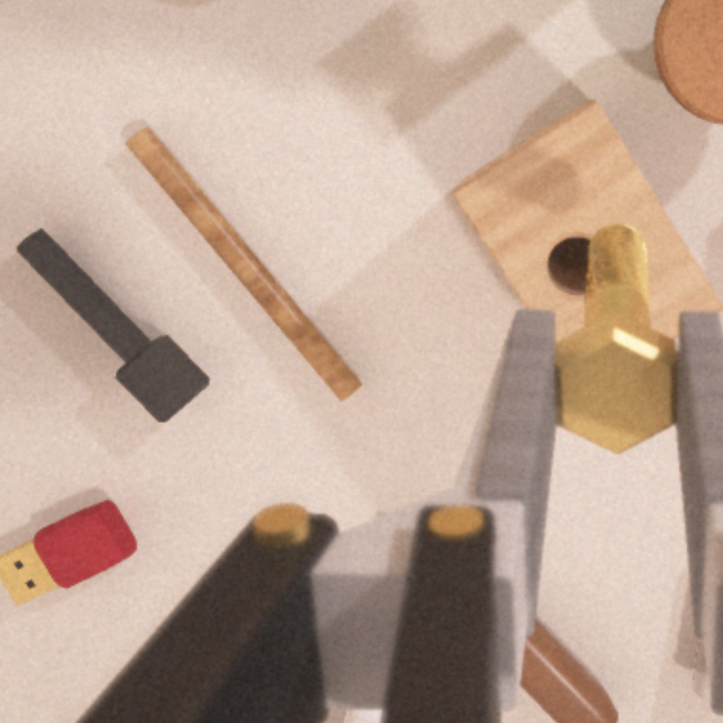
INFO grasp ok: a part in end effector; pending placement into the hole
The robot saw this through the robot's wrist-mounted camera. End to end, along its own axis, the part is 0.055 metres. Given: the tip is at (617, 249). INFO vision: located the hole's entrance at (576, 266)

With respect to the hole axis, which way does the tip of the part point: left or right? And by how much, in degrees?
Right, 3°
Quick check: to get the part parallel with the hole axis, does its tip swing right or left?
Left
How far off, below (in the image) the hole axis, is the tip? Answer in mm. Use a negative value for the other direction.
-6.5
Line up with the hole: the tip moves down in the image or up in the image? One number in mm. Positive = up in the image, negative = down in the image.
-6.5
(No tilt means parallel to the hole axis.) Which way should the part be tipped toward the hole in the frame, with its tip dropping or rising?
dropping
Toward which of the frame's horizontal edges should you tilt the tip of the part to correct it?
Toward the bottom edge
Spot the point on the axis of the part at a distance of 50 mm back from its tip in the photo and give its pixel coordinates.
(616, 379)
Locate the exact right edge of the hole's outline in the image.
(606, 266)
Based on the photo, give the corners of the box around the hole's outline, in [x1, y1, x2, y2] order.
[547, 237, 606, 296]
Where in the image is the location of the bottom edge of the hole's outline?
(576, 296)
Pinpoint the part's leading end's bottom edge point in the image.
(617, 275)
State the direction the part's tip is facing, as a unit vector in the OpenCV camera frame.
[0.02, -0.38, 0.93]
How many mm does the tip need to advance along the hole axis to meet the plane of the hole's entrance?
Hard to tell from nearly end-on: probably 7 to 30 mm. A look from the side would help.
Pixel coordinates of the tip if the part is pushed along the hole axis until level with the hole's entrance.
(610, 233)
